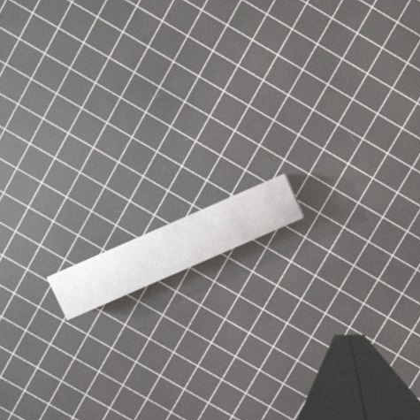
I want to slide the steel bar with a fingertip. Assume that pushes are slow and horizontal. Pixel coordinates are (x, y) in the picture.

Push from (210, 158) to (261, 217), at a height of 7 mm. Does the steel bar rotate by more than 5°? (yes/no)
yes
